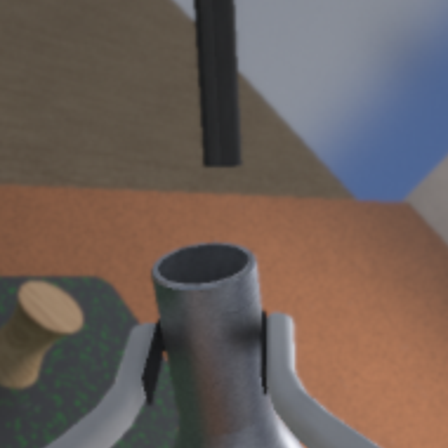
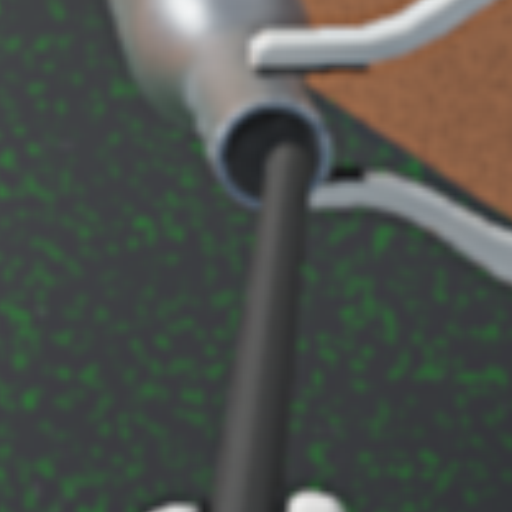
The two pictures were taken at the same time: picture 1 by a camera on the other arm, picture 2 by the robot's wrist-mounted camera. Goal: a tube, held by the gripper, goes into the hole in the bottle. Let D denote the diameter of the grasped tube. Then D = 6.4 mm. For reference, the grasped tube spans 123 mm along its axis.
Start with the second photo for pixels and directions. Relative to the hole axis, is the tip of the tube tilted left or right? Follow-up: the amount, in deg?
11° right
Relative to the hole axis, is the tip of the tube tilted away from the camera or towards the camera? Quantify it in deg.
8° away
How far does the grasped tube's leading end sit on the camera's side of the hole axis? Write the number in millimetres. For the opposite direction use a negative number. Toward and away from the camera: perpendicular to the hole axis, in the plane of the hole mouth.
5.2
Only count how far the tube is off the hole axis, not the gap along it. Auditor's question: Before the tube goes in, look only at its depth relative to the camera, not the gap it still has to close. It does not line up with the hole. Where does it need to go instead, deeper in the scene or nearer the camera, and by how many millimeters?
Deeper in the scene, 5.2 mm
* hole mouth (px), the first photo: [203, 263]
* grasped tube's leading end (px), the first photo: [223, 165]
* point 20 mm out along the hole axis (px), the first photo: [187, 153]
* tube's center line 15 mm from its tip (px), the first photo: [218, 71]
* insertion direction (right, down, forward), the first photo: [0.04, 0.88, 0.47]
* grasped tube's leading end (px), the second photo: [289, 166]
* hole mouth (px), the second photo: [273, 156]
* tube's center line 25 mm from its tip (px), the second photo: [281, 231]
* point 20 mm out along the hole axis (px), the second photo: [297, 208]
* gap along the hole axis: 17.3 mm
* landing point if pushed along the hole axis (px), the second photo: [268, 123]
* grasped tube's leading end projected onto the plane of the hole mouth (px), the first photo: [234, 259]
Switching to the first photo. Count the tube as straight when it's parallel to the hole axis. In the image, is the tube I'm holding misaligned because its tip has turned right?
No
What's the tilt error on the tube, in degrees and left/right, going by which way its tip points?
4° left
